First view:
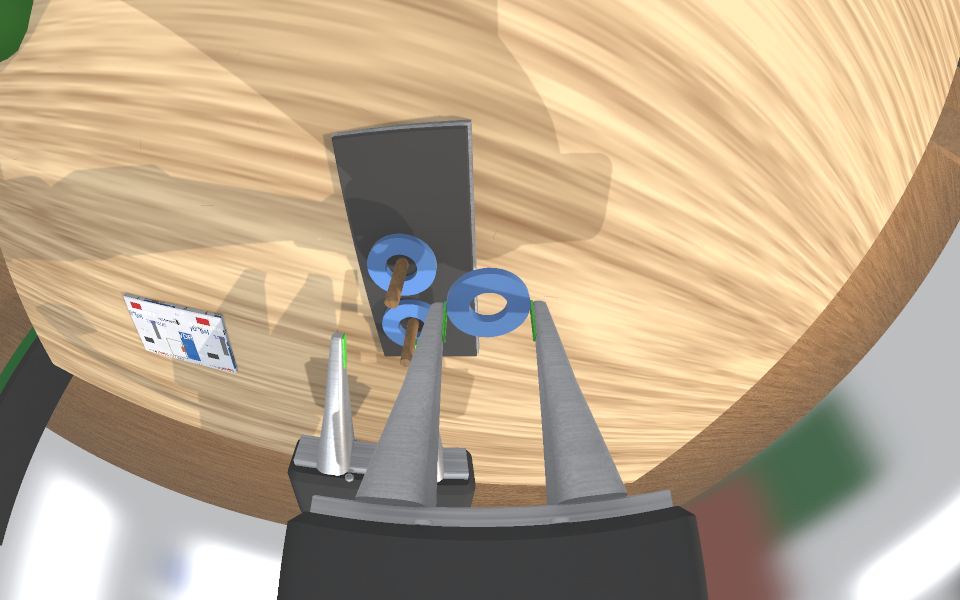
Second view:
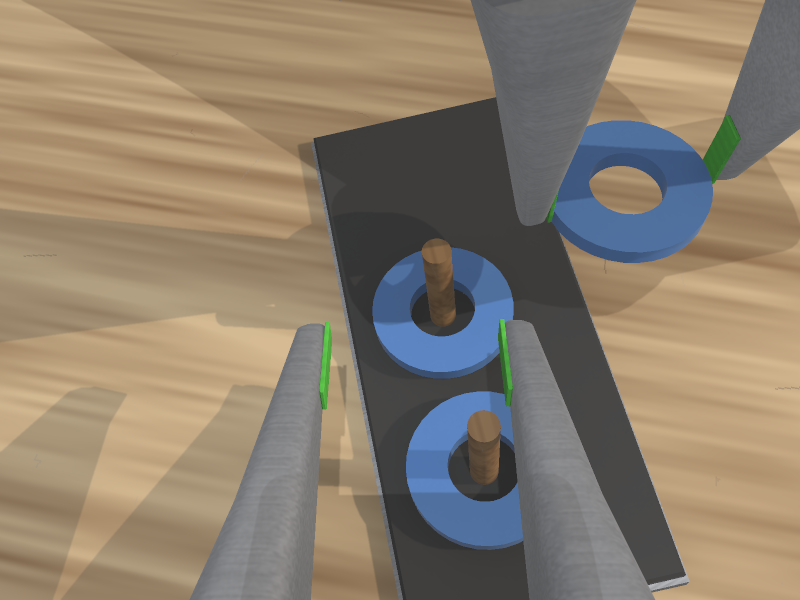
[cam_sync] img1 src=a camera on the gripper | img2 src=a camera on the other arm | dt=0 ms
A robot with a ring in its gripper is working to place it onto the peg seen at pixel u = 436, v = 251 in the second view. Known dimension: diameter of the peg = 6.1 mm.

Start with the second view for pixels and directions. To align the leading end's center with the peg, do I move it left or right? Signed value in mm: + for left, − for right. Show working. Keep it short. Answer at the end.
Leading end at (623, 195), peg at (436, 251)
Gap along the axis ≈ 1.9 mm
Pushed straight on, it lands at (622, 200)
Its miss has a component of 180.8 px right
Scale that way ≈ 4.88 px/mm
Offset = 180.8 / 4.88 = 37.0 mm
Answer: 37.0
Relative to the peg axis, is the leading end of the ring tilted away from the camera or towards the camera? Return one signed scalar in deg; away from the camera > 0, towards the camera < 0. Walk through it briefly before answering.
If it were straight, the ring would be seen about 37° from end-on
It's seen about 38° from end-on
Its tail end leans 38 - 37 = 1° away from the camera, so its leading end points towards the camera
Answer: -1
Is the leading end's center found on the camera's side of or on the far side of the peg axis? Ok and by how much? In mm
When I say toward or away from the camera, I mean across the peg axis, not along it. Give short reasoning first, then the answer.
The second view: leading end at (623, 195), peg at (436, 251)
The first view: leading end at (488, 300), peg at (391, 303)
Let g be the gap along the axis, d the offset away from the second view's camera, and s the offset to the right in the second view
s ≈ 37.1 mm
In the second view it looks 7.2 mm out along the axis: 0.53 g + 0.83 d - 0.18 s = 7.2
In the first view it looks -10.9 mm out along the axis: 0.68 g - 0.73 d - 0.02 s = -10.9
Solving: g = 1.8 mm, d = 15.6 mm
Answer: Far side, 15.6 mm
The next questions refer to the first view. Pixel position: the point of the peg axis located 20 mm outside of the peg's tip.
(382, 337)
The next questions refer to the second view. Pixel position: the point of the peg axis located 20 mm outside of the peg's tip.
(430, 193)
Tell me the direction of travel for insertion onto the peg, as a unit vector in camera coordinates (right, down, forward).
[0.10, 0.47, 0.88]
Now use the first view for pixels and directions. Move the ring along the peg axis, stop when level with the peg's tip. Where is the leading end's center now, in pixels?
(488, 297)
